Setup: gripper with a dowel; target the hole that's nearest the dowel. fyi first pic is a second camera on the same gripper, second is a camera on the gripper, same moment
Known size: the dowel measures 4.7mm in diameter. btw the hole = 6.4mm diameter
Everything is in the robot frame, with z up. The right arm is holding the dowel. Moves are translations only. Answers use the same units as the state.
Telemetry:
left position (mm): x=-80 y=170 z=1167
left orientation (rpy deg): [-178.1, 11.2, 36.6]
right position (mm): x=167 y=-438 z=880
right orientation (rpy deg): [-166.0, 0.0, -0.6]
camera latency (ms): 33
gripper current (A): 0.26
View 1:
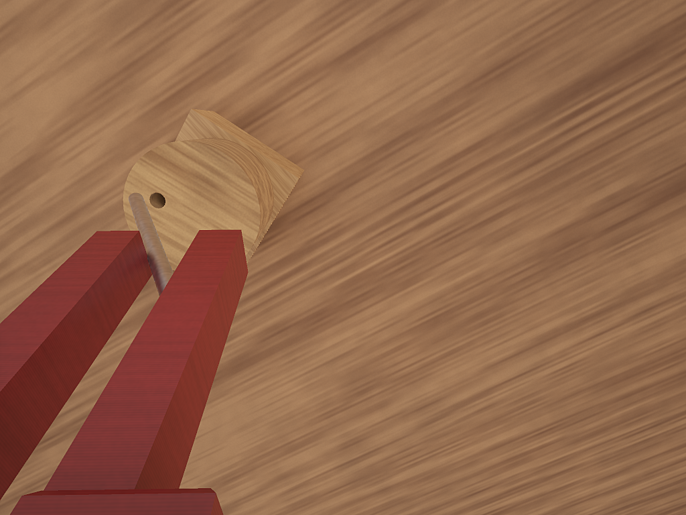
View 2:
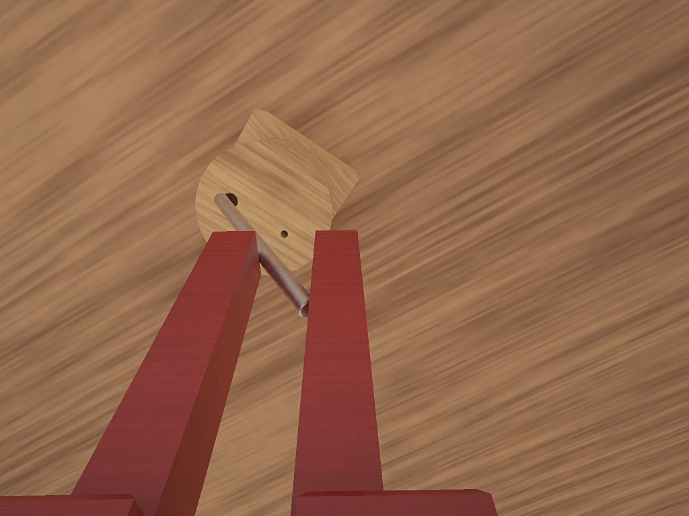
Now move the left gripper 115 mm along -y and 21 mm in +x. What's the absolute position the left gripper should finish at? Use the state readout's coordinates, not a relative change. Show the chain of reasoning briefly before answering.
Now at x=-80 y=170 z=1167
Move by x=21 y=-115 z=0
x: -80 + 21 = -59
y: 170 - 115 = 55
z: 1167 + 0 = 1167
So: x=-59 y=55 z=1167
